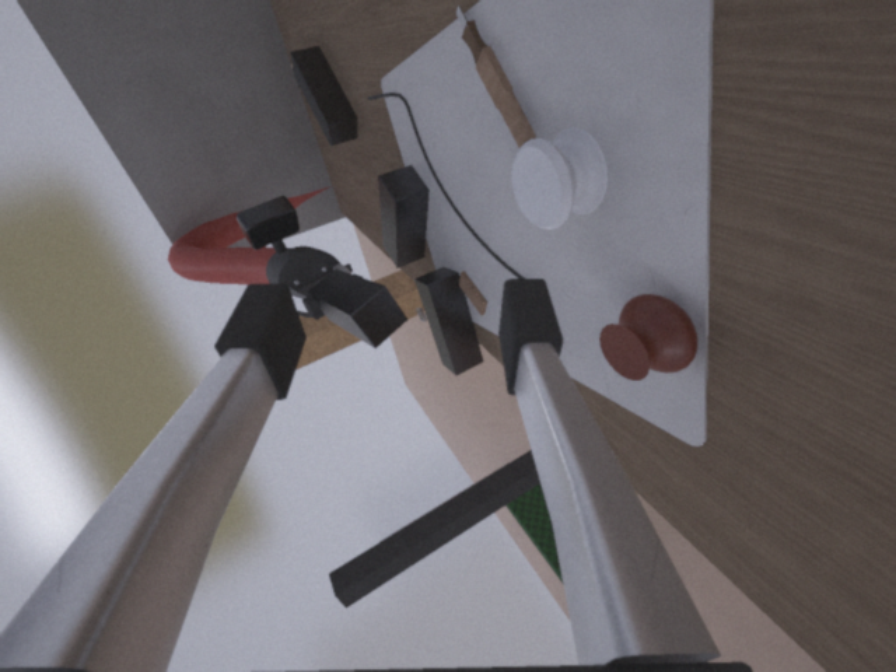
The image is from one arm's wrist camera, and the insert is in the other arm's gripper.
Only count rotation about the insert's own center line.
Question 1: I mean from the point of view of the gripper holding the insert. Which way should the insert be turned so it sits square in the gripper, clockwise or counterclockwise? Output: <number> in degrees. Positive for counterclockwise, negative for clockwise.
12

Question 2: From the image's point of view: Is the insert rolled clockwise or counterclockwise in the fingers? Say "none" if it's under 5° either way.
Counterclockwise
